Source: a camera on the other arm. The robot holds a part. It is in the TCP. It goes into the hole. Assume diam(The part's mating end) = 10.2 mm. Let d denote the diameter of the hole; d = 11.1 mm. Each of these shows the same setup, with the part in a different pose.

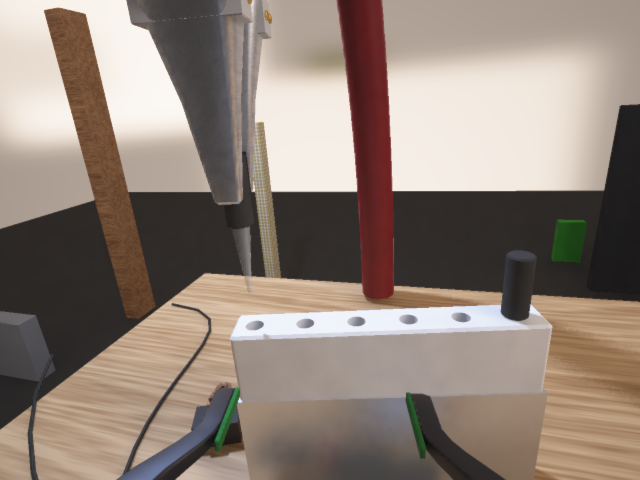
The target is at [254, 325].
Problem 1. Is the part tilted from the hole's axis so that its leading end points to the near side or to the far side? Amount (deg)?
0 degrees

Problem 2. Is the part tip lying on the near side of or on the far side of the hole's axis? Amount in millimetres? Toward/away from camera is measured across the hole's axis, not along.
0 mm

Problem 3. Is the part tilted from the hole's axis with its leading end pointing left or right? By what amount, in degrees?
0 degrees

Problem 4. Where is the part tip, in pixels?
[250, 292]

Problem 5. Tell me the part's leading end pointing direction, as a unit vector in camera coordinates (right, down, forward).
[0.07, 0.94, 0.33]

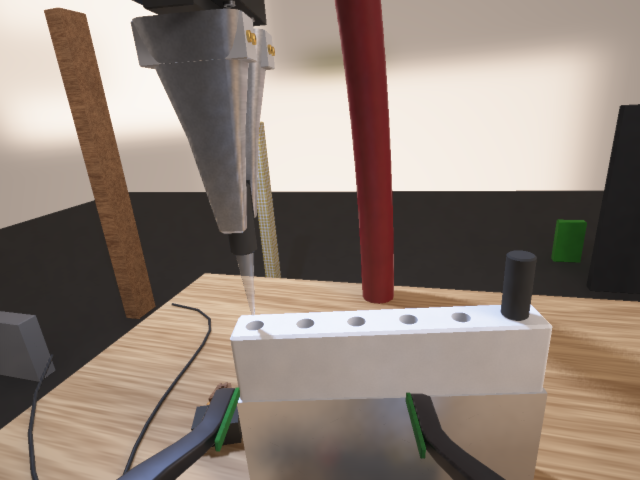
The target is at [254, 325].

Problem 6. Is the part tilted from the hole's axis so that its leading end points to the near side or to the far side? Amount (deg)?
0 degrees

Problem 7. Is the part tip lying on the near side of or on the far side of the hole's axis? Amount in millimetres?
0 mm

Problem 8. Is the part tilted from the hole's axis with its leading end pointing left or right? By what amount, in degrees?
0 degrees

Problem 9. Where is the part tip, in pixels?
[253, 315]

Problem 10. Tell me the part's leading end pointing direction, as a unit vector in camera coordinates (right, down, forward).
[0.07, 0.94, 0.33]

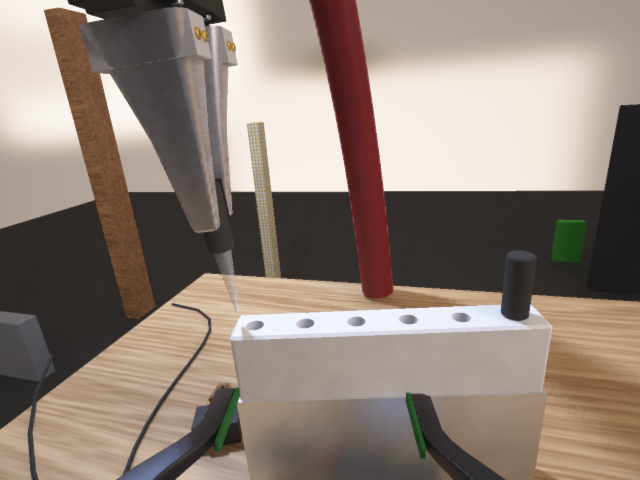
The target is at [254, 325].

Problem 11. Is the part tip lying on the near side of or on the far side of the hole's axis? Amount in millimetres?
far side, 5 mm

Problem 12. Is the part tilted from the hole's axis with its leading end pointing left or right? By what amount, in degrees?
right, 4 degrees

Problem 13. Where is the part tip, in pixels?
[237, 311]

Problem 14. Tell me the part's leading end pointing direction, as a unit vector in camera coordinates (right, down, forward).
[0.14, 0.93, 0.35]

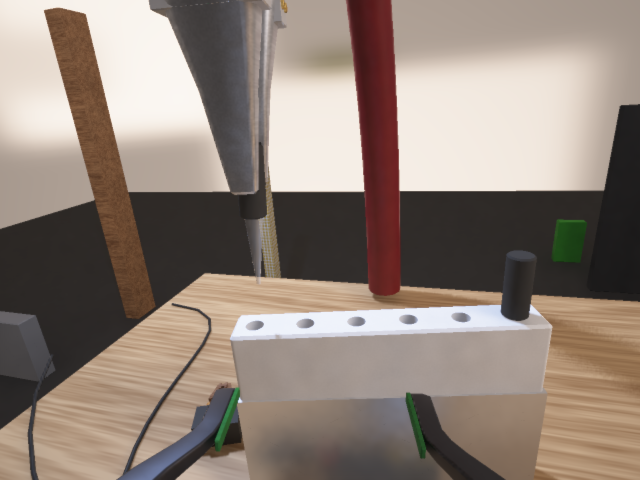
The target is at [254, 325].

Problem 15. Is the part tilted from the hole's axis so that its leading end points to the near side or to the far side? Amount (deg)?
far side, 1 degree

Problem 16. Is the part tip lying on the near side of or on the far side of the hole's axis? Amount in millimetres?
0 mm

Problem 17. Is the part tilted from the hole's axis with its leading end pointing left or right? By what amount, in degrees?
left, 3 degrees

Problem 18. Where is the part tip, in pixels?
[258, 283]

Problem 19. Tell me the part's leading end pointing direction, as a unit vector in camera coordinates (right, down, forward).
[0.01, 0.94, 0.35]

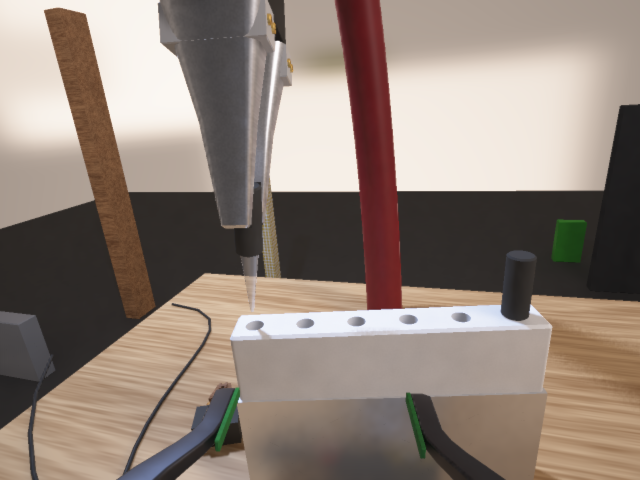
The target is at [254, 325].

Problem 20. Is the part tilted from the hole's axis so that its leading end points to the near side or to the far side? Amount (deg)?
far side, 10 degrees

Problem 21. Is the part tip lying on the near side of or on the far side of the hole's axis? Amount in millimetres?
0 mm

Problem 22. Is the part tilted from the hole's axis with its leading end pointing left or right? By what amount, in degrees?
left, 4 degrees

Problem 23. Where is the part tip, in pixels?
[252, 311]

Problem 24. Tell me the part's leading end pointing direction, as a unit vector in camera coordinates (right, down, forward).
[-0.04, 0.88, 0.47]

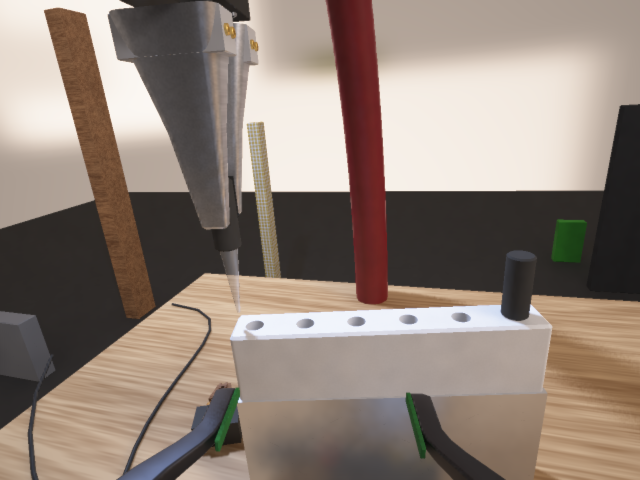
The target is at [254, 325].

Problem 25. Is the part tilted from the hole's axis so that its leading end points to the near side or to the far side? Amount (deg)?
0 degrees

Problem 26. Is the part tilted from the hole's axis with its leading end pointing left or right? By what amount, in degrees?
0 degrees

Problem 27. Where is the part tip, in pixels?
[238, 311]

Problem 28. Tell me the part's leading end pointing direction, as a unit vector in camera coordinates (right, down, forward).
[0.07, 0.94, 0.33]

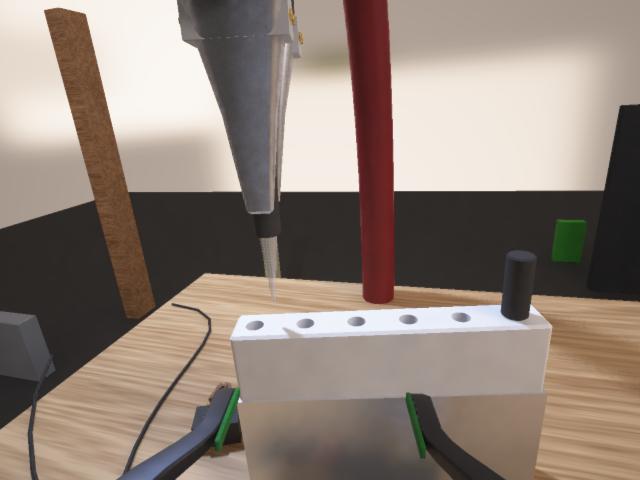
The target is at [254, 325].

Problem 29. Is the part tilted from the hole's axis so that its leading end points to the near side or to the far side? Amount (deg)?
near side, 2 degrees

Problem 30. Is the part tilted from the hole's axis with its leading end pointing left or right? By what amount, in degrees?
left, 2 degrees

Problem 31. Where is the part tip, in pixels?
[273, 300]

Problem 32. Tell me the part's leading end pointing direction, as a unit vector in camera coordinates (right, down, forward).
[0.04, 0.96, 0.29]
